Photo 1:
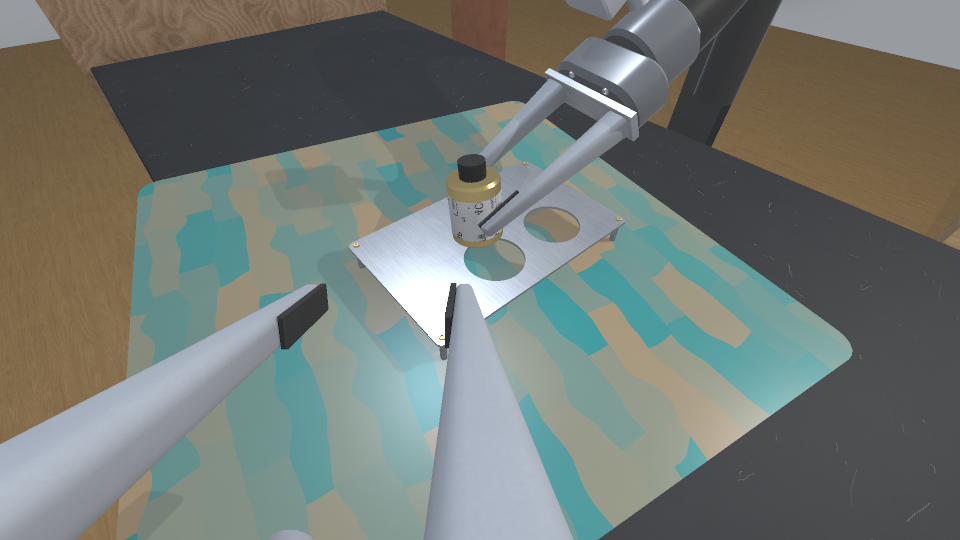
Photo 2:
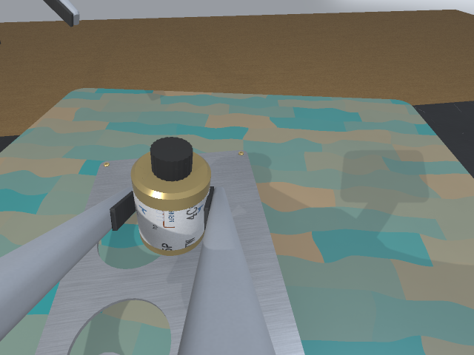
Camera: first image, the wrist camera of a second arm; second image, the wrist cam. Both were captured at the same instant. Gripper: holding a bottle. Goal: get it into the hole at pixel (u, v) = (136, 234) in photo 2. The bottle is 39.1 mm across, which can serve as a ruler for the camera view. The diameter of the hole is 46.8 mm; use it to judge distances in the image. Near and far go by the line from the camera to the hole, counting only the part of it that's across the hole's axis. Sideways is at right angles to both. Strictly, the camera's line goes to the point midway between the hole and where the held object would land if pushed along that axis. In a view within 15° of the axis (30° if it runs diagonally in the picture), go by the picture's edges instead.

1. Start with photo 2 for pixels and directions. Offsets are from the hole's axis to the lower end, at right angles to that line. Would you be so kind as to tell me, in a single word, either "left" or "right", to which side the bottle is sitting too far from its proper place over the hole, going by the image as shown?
right

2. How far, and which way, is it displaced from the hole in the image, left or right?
21 mm right

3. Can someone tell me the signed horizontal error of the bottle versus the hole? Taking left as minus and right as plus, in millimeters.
+21 mm

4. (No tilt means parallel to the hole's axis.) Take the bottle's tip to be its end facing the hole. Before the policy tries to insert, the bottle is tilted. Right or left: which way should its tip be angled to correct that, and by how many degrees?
Right, 7 degrees

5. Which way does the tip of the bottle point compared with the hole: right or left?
Left
